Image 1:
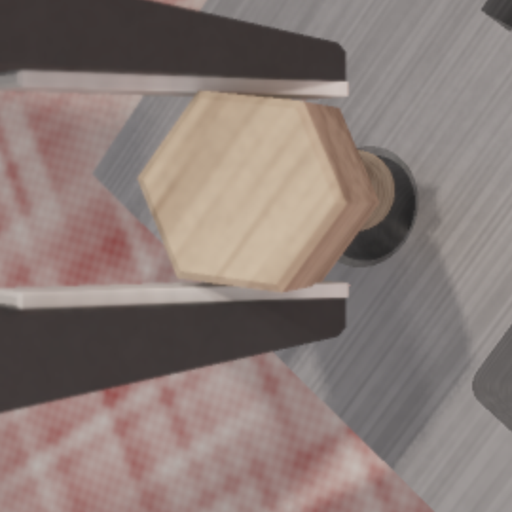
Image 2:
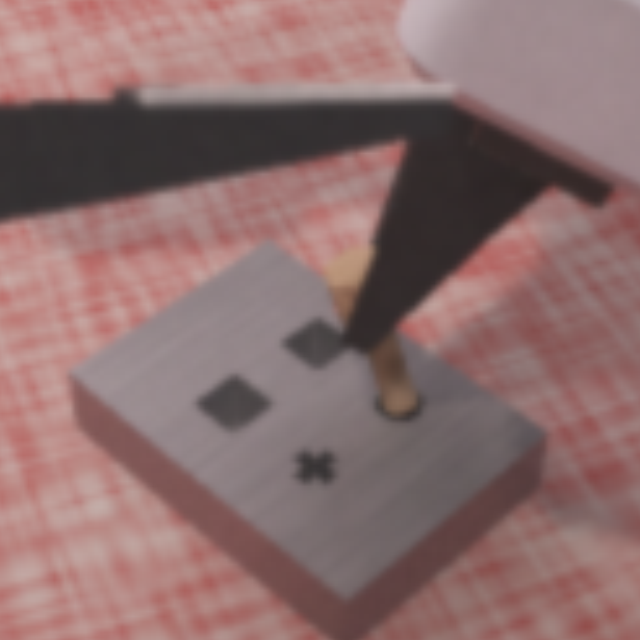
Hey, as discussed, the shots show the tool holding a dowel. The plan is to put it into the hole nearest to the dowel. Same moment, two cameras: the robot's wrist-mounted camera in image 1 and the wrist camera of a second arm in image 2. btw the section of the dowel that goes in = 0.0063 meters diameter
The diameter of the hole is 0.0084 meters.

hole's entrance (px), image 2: [399, 402]
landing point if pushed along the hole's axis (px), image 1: [362, 193]
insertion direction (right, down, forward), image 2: [-0.01, 0.81, 0.59]
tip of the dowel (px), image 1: [354, 190]
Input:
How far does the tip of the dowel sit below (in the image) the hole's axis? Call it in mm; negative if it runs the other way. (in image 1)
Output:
-1.0
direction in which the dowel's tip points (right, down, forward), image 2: [0.27, 0.88, 0.39]
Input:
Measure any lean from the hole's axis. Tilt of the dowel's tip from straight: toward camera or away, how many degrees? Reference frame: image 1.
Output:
Away, 20°
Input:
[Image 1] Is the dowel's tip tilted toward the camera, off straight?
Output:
No.
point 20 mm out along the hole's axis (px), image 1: [217, 159]
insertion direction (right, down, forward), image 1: [0.57, 0.17, 0.80]
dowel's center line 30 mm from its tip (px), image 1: [241, 190]
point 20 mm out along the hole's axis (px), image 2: [404, 327]
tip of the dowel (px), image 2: [400, 402]
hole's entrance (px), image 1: [364, 206]
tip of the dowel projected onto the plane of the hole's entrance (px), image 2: [400, 406]
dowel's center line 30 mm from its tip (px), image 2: [358, 267]
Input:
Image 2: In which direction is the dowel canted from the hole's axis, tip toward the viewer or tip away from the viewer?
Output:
toward
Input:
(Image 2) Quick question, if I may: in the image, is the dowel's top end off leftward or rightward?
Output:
It is off 17° leftward.
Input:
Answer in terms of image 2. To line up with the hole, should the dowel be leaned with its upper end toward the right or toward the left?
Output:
Its upper end should be leaned toward the right.
